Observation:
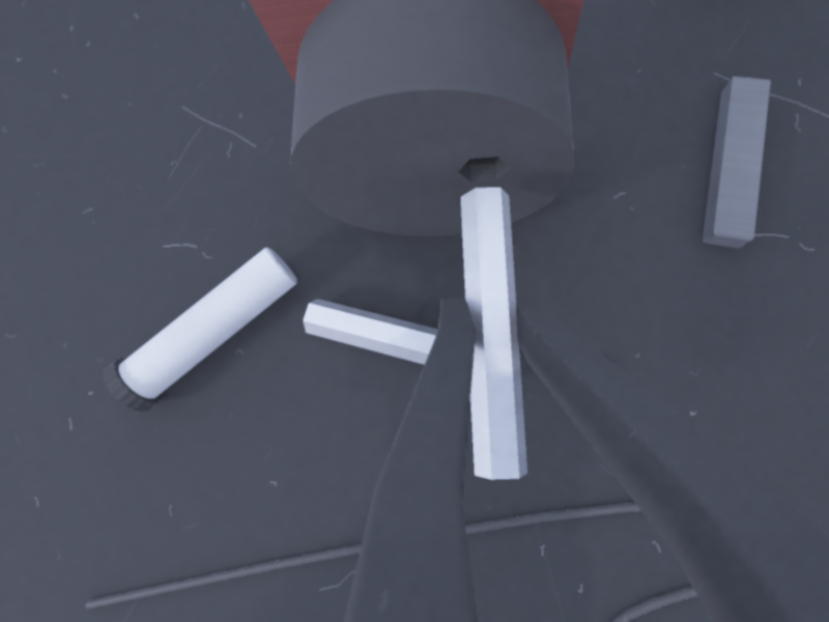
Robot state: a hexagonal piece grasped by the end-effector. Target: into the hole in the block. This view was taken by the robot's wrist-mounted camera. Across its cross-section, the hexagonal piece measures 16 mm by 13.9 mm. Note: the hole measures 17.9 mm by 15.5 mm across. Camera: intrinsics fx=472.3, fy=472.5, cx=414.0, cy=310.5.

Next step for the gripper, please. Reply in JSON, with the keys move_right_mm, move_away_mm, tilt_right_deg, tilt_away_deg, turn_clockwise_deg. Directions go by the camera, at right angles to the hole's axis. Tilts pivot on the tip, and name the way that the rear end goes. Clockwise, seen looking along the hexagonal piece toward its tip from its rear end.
{"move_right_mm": 0.0, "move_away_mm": 0.4, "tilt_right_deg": -1, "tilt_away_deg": -5, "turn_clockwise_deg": -8}
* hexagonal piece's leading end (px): [484, 196]
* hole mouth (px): [483, 170]
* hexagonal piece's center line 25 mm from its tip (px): [489, 269]
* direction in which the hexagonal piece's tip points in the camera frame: [-0.03, -0.99, 0.15]

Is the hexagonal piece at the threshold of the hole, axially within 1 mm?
no
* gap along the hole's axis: 10 mm
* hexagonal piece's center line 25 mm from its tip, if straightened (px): [487, 267]
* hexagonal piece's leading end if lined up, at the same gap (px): [484, 196]
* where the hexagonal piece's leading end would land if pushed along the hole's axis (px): [483, 169]
